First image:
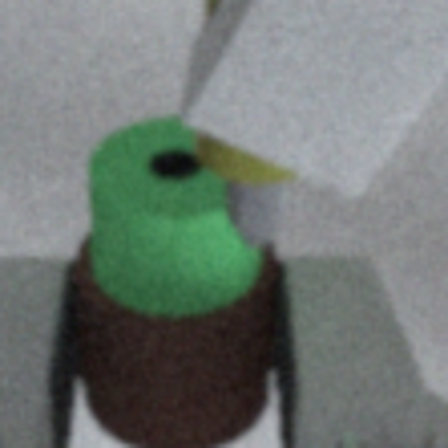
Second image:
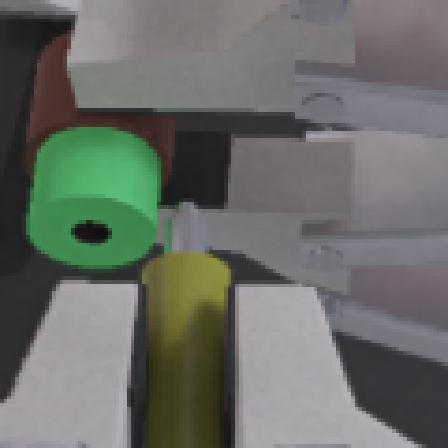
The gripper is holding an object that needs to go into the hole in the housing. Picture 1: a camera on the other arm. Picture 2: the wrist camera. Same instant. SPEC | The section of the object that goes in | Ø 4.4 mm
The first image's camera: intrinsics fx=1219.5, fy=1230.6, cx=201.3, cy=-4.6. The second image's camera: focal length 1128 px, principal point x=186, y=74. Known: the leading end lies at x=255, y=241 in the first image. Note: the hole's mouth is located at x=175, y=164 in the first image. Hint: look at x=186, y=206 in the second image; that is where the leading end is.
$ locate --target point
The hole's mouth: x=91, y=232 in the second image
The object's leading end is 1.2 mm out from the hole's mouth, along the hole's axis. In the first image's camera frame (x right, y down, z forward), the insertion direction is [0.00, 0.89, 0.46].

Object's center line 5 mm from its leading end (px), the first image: x=256, y=185
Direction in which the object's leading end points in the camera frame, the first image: [0.00, 0.88, 0.48]
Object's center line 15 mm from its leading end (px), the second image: x=185, y=333
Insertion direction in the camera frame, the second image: [0.02, -0.75, 0.66]
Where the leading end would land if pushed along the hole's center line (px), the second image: x=186, y=197
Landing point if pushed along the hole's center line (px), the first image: x=254, y=254
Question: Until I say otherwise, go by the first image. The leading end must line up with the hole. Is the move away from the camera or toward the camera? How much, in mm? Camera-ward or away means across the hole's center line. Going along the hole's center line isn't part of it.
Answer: Away, 11.3 mm
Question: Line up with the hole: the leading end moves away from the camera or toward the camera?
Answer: Away
